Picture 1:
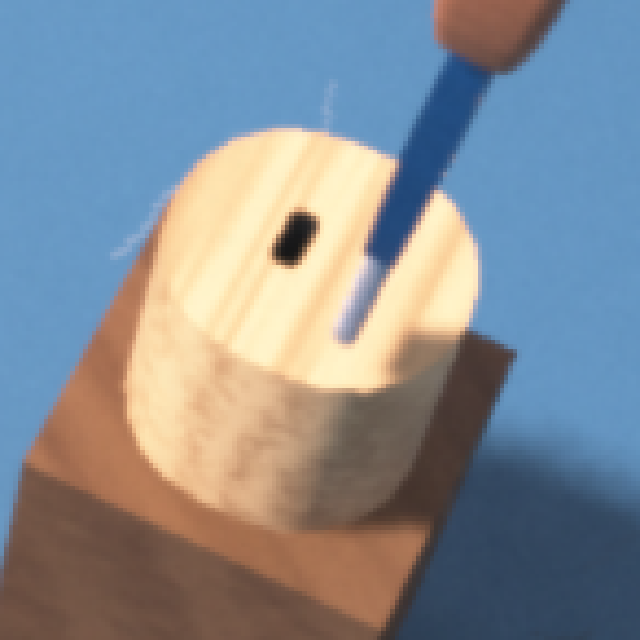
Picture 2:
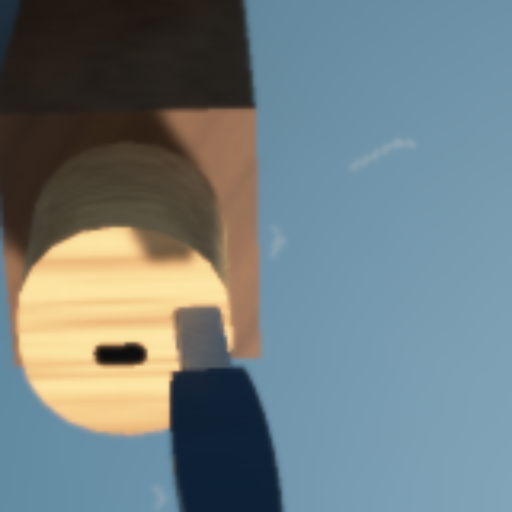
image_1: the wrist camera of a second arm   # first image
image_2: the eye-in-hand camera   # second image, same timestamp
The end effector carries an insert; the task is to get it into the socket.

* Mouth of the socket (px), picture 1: x=295, y=238
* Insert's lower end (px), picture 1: x=352, y=320
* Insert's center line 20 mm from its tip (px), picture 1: x=411, y=192
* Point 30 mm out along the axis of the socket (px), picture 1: x=365, y=5
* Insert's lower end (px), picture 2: x=196, y=315
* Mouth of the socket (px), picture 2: x=120, y=354
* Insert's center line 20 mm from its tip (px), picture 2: x=212, y=404
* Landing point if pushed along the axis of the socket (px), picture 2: x=196, y=290
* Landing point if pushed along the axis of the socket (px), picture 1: x=339, y=358

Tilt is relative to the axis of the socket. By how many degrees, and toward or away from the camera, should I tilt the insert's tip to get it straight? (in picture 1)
4 degrees, toward the camera.

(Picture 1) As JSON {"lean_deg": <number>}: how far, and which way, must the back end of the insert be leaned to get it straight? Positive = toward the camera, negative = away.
{"lean_deg": -4}

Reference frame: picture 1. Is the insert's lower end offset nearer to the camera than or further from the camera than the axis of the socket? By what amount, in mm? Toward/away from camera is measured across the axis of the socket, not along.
9.3 mm nearer

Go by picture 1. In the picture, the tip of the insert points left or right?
left

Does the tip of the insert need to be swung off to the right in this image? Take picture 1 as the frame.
Yes.

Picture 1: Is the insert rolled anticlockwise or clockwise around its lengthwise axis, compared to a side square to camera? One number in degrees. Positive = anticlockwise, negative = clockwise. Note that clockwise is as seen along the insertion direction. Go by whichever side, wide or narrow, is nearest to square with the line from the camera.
-2
